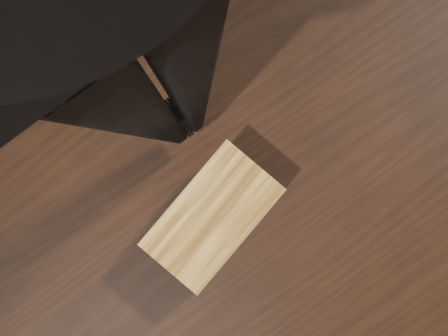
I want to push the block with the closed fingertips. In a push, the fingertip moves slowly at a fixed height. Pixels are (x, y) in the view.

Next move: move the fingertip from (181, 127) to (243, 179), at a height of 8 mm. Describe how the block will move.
It slides, and turns clockwise by about 30° (seen from above).
